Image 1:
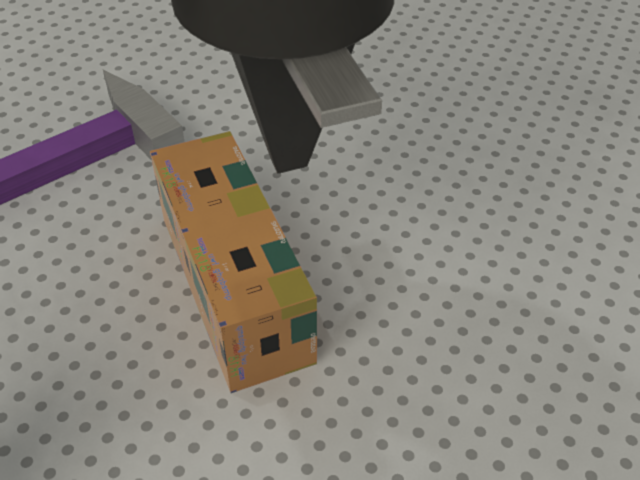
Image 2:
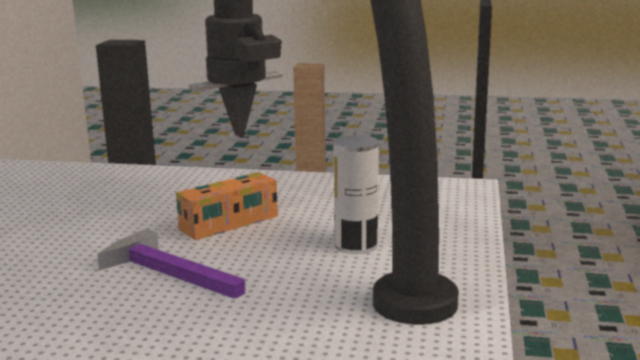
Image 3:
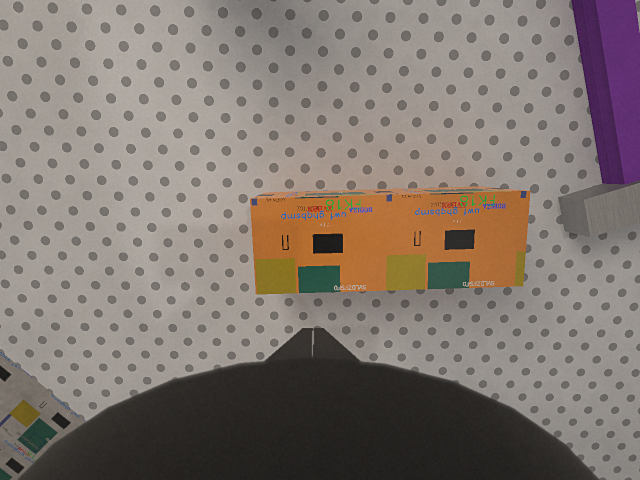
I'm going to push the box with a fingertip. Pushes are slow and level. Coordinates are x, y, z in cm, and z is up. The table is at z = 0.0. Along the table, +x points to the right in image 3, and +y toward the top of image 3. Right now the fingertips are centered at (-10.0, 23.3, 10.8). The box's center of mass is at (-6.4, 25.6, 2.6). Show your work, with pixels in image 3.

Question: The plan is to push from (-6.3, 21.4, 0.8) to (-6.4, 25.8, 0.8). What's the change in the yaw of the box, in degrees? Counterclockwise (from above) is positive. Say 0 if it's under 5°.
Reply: Center of mass: (380, 234)
Path: (374, 298) to (374, 224)
The line of the push goes through the center of mass.
That leaves almost no lever to turn it.
Answer: 0
